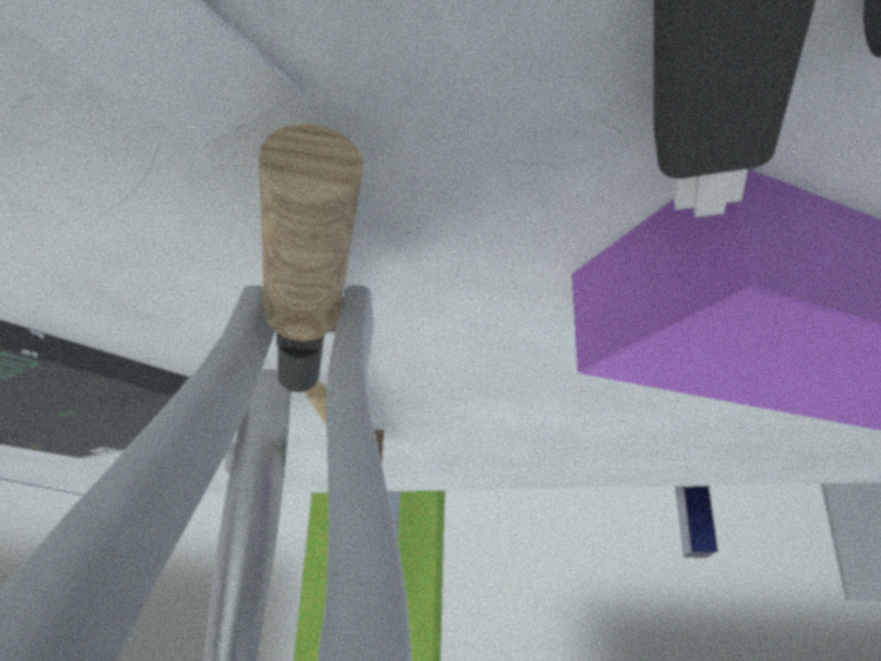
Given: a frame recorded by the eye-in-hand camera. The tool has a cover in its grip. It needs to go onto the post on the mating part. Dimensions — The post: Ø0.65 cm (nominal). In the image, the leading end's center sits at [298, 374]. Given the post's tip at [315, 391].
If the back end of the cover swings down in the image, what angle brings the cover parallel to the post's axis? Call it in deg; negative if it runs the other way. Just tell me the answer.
+8
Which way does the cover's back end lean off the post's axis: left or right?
Right
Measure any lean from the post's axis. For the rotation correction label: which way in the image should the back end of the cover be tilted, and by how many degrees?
Left, 13°
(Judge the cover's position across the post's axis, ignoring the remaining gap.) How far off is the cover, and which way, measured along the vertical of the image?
3 mm toward the bottom
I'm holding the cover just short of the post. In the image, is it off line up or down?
down
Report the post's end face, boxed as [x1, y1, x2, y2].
[307, 383, 324, 399]
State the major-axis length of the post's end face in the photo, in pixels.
17 px
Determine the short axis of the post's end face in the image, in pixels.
16 px
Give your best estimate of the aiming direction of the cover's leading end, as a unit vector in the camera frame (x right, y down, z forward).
[-0.23, 0.51, 0.83]
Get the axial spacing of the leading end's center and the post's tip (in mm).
24 mm
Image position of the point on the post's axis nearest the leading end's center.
[298, 363]
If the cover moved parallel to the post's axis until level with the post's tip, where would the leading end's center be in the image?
[315, 400]
